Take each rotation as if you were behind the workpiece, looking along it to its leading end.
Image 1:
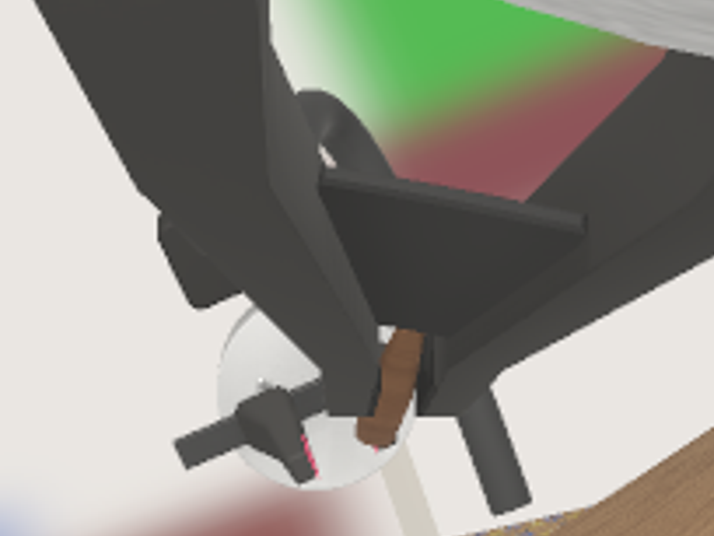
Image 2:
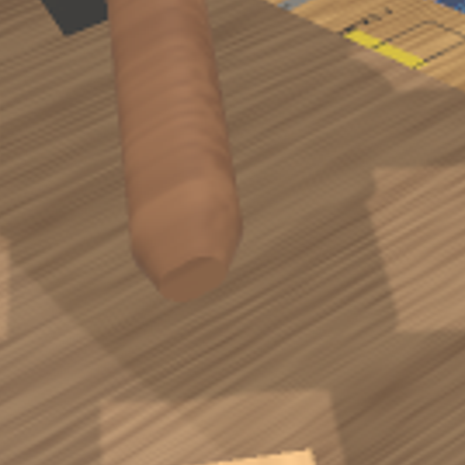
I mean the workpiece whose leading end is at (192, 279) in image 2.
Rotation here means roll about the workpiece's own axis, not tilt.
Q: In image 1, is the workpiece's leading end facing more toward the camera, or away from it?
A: away

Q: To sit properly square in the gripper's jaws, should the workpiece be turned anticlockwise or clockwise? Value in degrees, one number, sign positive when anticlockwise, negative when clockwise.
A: 10
